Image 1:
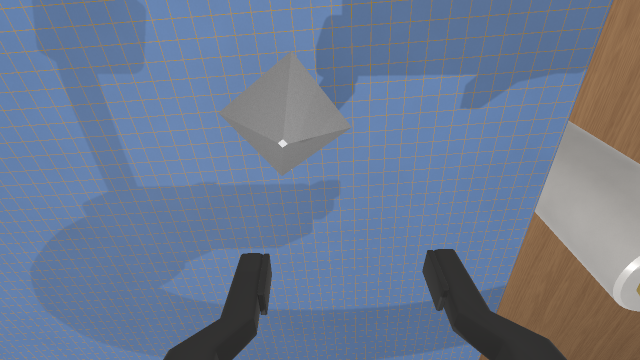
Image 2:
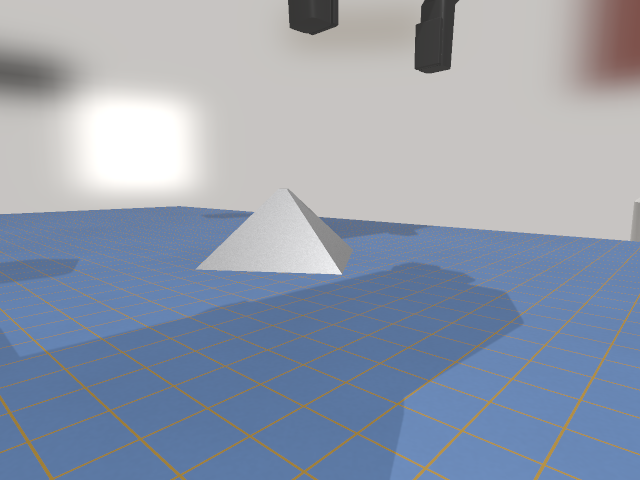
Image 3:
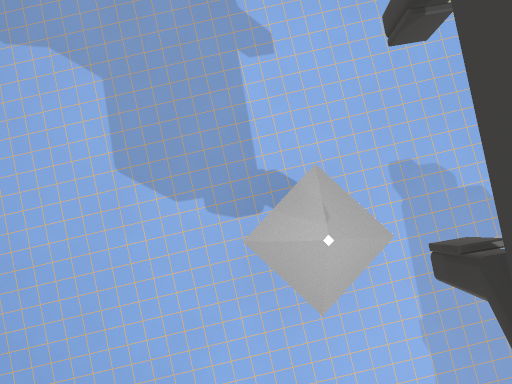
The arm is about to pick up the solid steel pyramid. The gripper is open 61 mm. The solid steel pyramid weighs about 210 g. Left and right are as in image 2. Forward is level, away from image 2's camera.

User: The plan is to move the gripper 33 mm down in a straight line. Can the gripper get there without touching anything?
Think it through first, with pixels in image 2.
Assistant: Path of the gripper's tip: [382, 51] to [380, 140]
Height above the table: 80 mm to 47 mm
Nothing is in the way.
Answer: Yes.
